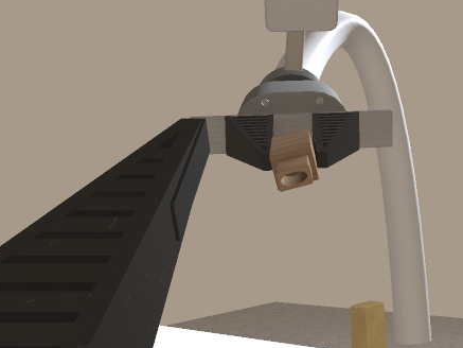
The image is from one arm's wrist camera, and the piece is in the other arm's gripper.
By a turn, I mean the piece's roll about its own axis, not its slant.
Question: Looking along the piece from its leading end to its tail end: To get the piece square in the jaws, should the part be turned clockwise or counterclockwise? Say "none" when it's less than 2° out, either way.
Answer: Clockwise
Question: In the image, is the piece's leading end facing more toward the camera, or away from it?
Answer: Toward
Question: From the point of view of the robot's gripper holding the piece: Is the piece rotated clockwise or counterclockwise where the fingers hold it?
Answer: Clockwise
